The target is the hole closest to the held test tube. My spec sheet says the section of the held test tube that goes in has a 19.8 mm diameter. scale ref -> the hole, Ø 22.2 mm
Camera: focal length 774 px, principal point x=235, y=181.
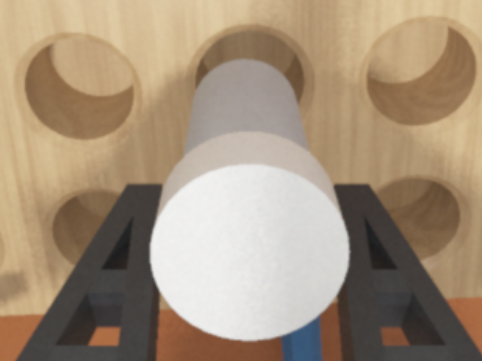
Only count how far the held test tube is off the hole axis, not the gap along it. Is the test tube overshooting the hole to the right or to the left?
left
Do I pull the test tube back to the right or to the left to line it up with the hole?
right
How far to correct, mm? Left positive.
-1.2 mm
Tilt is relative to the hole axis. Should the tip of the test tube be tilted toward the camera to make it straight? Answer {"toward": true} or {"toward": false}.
{"toward": true}
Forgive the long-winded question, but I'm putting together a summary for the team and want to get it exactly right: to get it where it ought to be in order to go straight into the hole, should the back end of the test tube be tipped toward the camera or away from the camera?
Away
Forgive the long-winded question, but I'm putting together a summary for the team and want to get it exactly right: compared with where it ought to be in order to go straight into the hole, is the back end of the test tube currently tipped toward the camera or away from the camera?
Toward
